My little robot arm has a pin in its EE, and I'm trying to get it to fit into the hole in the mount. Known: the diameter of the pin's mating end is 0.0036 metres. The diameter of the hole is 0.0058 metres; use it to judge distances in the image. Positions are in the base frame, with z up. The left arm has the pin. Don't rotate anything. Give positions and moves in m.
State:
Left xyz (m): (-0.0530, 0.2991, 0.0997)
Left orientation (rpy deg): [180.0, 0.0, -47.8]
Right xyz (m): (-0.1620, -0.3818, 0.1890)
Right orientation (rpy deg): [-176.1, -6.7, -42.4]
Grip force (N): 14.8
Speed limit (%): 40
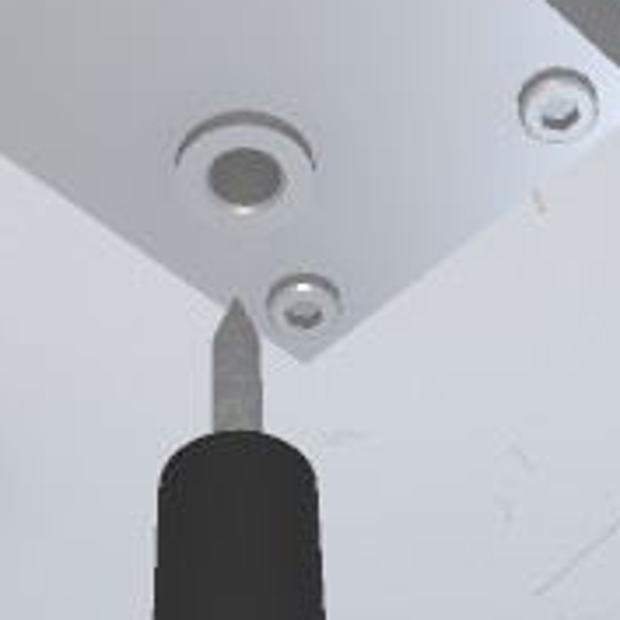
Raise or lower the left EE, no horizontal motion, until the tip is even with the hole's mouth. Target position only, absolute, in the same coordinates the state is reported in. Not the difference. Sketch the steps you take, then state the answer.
Now at (-0.0530, 0.2991, 0.0997)
Move by (0.0000, 0.0000, -0.0128)
x: -0.0530 + 0.0000 = -0.0530
y: 0.2991 + 0.0000 = 0.2991
z: 0.0997 - 0.0128 = 0.0869
Final answer: (-0.0530, 0.2991, 0.0869)
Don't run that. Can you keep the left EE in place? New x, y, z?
(-0.0530, 0.2991, 0.0997)
